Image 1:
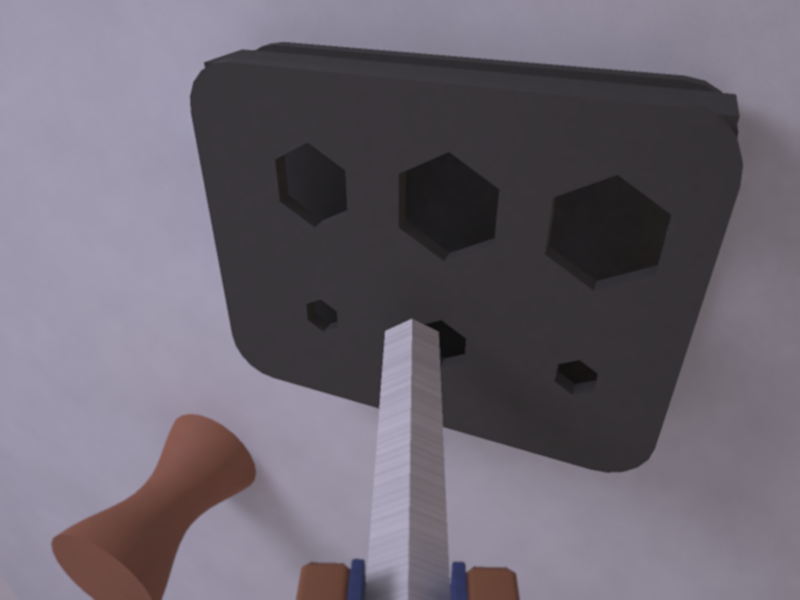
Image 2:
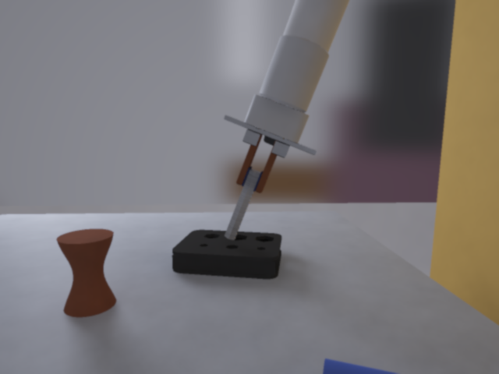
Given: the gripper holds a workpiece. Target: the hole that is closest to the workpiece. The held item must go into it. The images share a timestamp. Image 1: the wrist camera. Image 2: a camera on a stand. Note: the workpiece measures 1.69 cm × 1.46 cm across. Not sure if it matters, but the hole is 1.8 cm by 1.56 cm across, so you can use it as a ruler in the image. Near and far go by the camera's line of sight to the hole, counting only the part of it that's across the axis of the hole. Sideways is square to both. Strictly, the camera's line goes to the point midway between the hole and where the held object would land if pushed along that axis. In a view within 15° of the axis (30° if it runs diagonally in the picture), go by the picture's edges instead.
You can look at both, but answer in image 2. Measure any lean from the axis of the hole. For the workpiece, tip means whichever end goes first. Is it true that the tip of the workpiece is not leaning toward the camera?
Yes
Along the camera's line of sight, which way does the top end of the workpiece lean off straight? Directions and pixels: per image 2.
Toward the camera
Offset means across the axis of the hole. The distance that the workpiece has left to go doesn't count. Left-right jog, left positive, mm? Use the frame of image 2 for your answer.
-4 mm
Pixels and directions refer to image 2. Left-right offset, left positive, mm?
4 mm
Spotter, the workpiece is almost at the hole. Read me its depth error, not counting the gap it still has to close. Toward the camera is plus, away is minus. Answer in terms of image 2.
-8 mm
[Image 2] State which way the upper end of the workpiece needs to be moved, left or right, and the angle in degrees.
Left, 20 degrees
